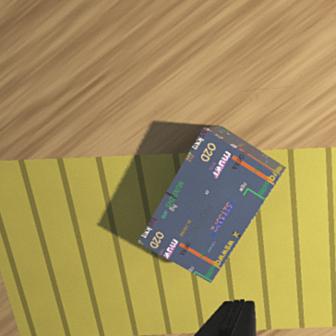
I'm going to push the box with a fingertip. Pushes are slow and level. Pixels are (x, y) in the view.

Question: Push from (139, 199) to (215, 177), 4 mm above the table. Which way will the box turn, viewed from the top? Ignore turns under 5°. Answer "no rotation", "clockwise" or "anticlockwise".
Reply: clockwise
